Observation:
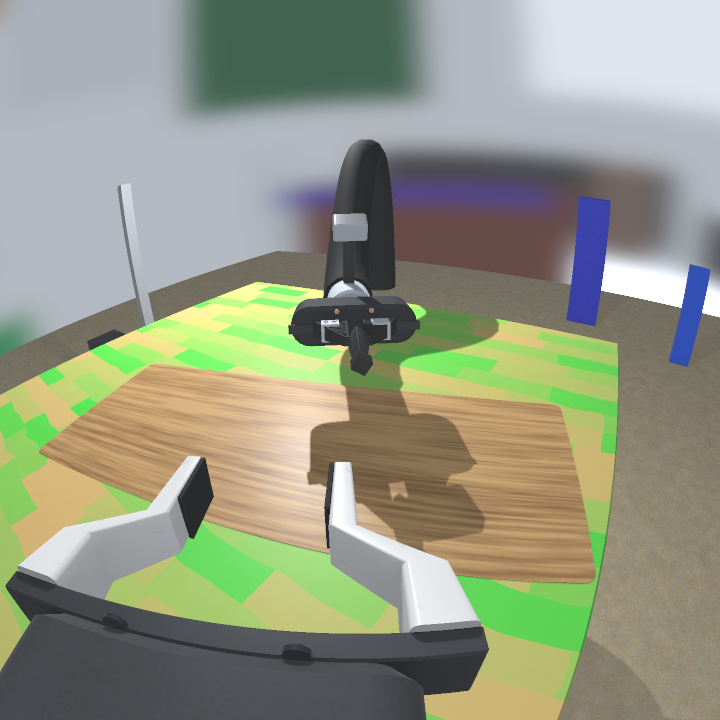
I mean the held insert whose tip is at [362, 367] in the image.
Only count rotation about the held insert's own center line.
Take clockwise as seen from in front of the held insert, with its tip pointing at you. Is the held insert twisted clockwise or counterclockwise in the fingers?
clockwise

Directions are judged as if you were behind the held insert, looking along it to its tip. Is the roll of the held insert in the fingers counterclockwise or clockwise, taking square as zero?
counterclockwise
